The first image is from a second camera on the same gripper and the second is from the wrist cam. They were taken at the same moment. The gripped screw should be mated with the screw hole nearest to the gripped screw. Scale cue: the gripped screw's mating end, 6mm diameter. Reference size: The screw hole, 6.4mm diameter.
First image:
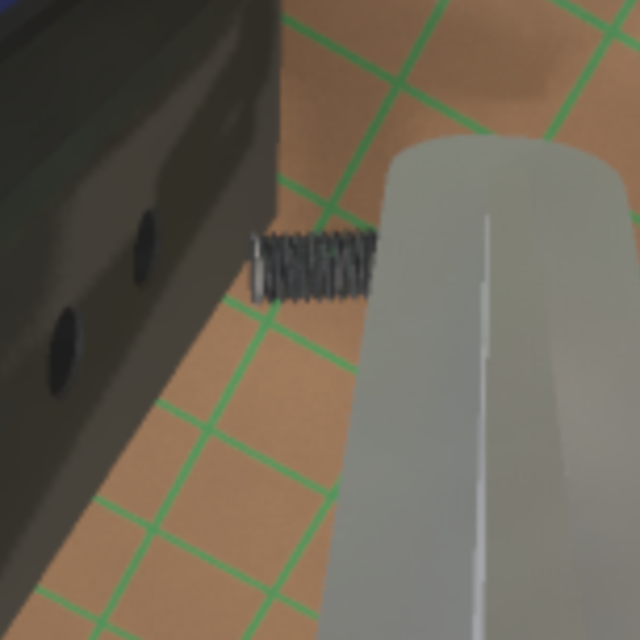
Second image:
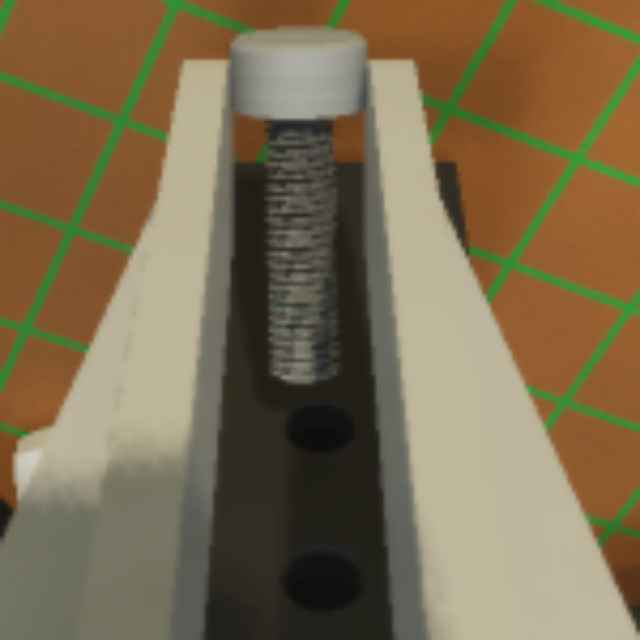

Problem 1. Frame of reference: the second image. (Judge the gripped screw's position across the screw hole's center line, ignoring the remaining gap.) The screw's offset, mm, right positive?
-1 mm

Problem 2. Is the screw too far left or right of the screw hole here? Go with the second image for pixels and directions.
left

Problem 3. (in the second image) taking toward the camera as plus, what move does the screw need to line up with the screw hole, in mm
-4 mm

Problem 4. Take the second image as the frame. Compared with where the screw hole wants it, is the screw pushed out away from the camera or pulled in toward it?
Pulled in

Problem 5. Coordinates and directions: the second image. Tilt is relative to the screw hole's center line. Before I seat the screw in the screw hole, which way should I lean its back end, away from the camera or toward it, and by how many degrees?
Toward the camera, by 21 degrees.
